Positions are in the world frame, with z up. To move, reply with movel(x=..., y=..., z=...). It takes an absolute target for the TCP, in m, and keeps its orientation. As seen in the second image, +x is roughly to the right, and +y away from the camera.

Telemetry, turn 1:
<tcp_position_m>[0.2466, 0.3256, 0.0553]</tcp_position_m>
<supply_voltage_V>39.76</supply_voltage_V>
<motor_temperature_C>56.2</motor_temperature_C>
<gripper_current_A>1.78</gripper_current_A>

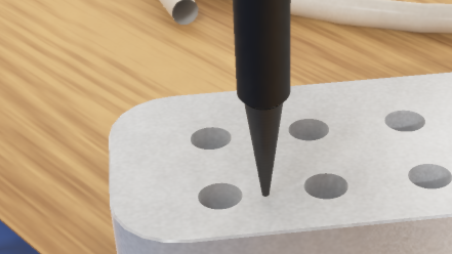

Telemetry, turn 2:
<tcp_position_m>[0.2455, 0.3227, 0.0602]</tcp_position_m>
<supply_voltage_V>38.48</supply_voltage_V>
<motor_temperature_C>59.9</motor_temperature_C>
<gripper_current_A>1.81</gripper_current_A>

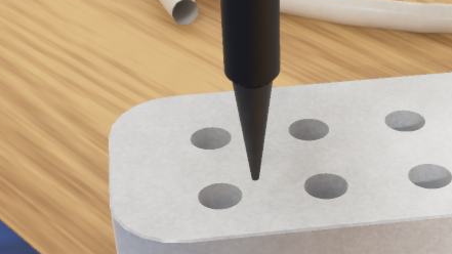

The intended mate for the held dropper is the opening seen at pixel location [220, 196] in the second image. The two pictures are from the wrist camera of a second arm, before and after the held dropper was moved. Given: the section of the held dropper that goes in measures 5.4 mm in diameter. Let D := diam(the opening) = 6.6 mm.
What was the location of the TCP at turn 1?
[0.2466, 0.3256, 0.0553]
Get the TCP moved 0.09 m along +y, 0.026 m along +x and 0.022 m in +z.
movel(x=0.2715, y=0.4127, z=0.0822)
